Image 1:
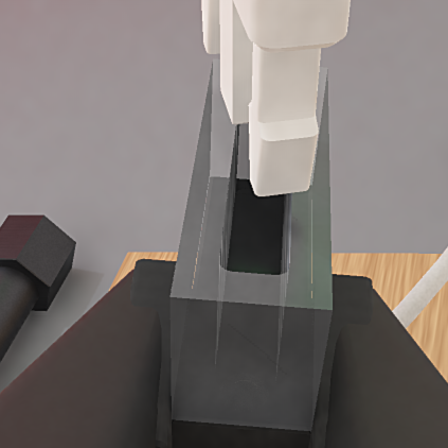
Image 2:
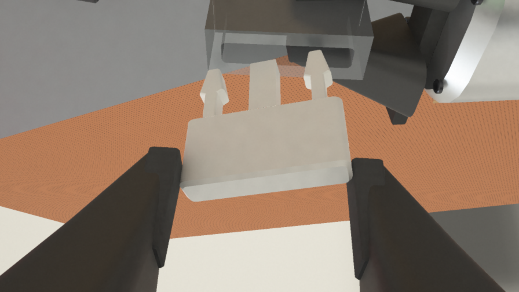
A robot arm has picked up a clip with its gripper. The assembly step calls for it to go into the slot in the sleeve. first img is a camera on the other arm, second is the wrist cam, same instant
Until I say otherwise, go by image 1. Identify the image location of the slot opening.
(262,162)
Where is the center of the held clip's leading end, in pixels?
(250,107)
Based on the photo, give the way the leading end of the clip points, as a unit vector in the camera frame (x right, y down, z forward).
[-0.01, 0.71, 0.70]
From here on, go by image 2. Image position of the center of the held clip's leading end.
(265,67)
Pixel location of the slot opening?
(287,55)
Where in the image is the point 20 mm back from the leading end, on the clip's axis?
(265,119)
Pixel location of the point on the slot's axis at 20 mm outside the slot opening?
(287,103)
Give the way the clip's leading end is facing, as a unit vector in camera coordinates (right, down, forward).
[0.01, -0.79, 0.61]
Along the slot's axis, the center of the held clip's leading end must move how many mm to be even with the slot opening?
4 mm
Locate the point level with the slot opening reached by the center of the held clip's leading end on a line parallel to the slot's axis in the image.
(265,60)
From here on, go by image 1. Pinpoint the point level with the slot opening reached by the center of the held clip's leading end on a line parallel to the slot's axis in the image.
(249,131)
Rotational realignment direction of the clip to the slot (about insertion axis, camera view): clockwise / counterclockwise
clockwise
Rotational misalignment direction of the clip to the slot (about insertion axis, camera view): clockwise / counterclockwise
counterclockwise
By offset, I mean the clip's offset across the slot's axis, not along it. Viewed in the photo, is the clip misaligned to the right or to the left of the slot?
Left
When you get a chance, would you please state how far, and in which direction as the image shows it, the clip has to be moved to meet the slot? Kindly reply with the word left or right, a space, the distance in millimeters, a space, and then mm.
right 2 mm
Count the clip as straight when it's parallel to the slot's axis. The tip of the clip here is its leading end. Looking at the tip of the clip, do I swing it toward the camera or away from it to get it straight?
Toward
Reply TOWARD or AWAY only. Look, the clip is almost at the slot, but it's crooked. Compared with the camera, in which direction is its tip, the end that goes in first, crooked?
AWAY
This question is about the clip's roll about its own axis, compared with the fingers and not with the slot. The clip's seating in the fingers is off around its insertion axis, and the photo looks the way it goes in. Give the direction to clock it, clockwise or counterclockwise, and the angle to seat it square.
clockwise, 15°
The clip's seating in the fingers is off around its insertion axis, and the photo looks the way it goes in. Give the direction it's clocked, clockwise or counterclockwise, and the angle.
counterclockwise, 15°
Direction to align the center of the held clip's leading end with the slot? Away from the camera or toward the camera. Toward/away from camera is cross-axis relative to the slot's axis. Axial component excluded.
toward
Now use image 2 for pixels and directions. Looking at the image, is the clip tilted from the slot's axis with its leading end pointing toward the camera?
yes
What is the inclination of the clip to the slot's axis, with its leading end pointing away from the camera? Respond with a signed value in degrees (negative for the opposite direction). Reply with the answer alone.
-2
